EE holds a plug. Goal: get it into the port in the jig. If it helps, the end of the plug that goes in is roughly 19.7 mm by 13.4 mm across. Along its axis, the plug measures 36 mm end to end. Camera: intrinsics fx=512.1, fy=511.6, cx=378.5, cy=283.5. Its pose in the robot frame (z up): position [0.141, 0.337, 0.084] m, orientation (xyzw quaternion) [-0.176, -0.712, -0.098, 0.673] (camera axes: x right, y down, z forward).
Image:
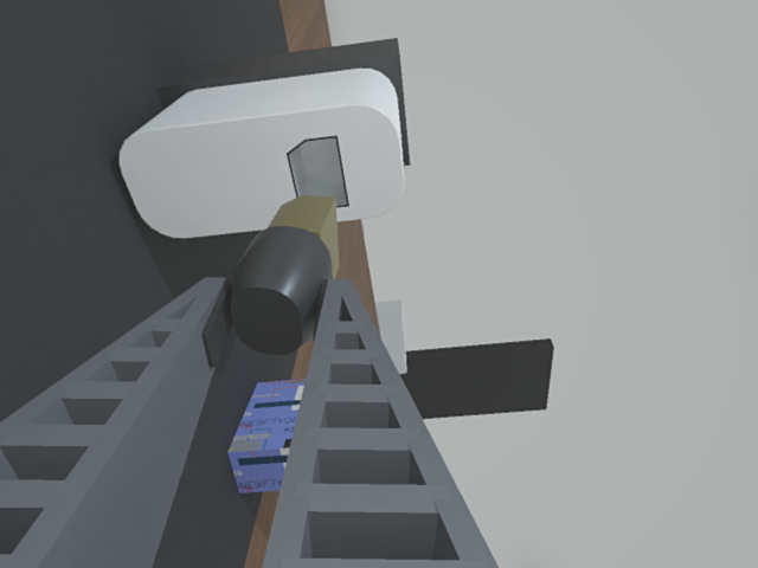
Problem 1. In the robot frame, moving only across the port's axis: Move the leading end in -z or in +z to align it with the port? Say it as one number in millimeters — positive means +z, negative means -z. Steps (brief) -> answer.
Move right ≈ -2.2 mm, along [-0.08, 0.41, 0.91]
Move away from the camera ≈ -3.8 mm, along [-0.18, 0.89, -0.42]
z: -2.2 × 0.91 + -3.8 × -0.42 = -0.4 mm
=> -0.4
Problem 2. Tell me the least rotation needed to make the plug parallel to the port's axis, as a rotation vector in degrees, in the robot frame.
[1, -7, -1]
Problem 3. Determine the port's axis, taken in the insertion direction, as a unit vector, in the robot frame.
[-0.98, -0.20, 0.00]
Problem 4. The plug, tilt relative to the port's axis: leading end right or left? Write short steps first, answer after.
Leading end at (311, 231)
30 mm back along its center line: (275, 305)
If it were straight, that would be at (293, 301)
The difference has a component of 16.3 px left
At about 5.08 px/mm, that's 16.3 / 5.08 = 3.2 mm
Its back end leans asin(3.2 / 30) = 6° that way, so its leading end points right
=> right
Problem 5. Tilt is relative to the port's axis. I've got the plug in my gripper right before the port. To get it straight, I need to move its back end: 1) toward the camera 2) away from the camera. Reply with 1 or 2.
1
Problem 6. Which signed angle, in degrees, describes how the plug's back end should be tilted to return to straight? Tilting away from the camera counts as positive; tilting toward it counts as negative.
-4°
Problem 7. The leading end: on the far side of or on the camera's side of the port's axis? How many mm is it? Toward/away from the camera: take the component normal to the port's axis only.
far side, 3.8 mm
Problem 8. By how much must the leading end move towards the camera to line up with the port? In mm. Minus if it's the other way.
3.8
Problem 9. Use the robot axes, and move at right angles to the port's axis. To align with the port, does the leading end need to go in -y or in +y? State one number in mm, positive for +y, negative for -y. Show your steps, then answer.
Move right ≈ -2.2 mm, along [-0.08, 0.41, 0.91]
Move away from the camera ≈ -3.8 mm, along [-0.18, 0.89, -0.42]
y: -2.2 × 0.41 + -3.8 × 0.89 = -4.3 mm
=> -4.3
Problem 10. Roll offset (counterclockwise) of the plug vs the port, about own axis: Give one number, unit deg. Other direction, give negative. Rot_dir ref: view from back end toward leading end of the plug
-8
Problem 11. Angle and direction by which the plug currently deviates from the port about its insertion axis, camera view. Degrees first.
8° clockwise
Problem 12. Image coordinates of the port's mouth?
(317, 175)
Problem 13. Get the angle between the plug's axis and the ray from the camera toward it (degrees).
33°
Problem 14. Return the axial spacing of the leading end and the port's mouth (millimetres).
25.7 mm
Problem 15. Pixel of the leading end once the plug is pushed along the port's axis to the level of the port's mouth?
(321, 189)
